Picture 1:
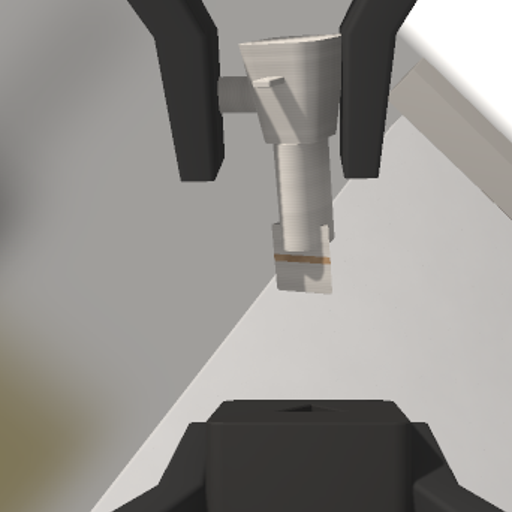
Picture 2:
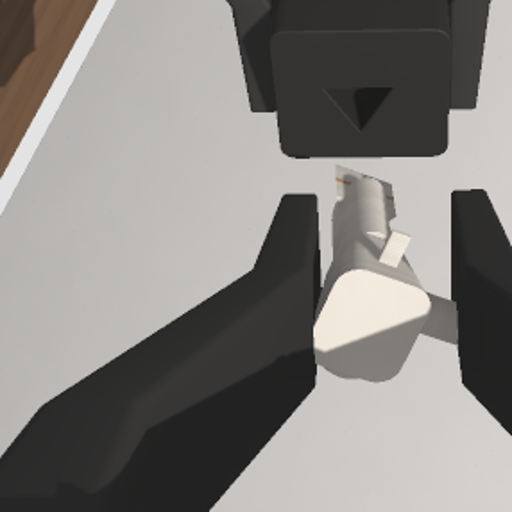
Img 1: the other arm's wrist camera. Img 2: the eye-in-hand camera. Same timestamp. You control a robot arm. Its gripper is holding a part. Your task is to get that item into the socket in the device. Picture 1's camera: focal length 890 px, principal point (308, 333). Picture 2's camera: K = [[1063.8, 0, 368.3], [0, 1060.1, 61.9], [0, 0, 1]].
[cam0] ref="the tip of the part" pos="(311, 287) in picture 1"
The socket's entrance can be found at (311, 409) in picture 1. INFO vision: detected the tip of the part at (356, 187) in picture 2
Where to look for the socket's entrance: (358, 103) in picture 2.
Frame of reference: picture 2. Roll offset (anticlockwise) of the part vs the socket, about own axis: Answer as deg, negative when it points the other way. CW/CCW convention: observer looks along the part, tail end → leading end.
-25

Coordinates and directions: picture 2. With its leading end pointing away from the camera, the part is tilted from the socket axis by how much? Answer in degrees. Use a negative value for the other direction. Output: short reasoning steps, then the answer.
Leading end at (356, 187)
30 mm back along its center line: (366, 305)
If it were straight, that would be at (351, 367)
The difference has a component of 49.8 px nearer to the camera
At about 4.96 px/mm, that's 49.8 / 4.96 = 10.0 mm
Its tail end leans asin(10.0 / 30) = 19° that way, so its leading end points further from the camera
Final answer: 19

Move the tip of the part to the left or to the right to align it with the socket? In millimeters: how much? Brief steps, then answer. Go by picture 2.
Leading end at (356, 187), socket at (358, 103)
Gap along the axis ≈ 17.8 mm
Pushed straight in, it lands at (358, 104)
Its miss has a component of 0.1 px to the right
Scale that way ≈ 6.38 px/mm
Offset = 0.1 / 6.38 = 0.0 mm
Final answer: 0.0 mm

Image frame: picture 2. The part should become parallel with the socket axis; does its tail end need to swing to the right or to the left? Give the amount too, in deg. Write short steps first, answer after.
Leading end at (356, 187)
30 mm back along its center line: (366, 305)
If it were straight, that would be at (351, 367)
The difference has a component of 12.9 px to the right
At about 8.33 px/mm, that's 12.9 / 8.33 = 1.5 mm
Its tail end leans asin(1.5 / 30) = 3° that way, so its leading end points to the left
Final answer: Left, 3°
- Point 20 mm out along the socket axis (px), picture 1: (311, 272)
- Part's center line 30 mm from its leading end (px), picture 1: (296, 73)
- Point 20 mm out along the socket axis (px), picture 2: (356, 198)
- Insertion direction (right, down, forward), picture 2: [0.01, -0.64, 0.76]
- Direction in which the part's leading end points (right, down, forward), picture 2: [-0.05, -0.35, 0.93]
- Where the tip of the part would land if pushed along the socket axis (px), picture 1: (311, 409)
